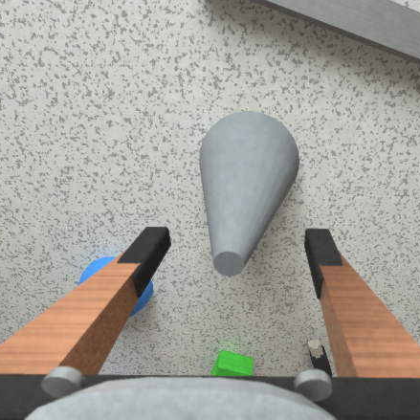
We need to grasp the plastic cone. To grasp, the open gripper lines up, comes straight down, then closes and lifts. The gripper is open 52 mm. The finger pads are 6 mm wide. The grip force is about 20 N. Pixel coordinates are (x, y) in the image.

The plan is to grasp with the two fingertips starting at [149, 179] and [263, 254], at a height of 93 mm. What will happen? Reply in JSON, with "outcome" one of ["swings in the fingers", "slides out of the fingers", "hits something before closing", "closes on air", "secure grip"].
{"outcome": "secure grip"}
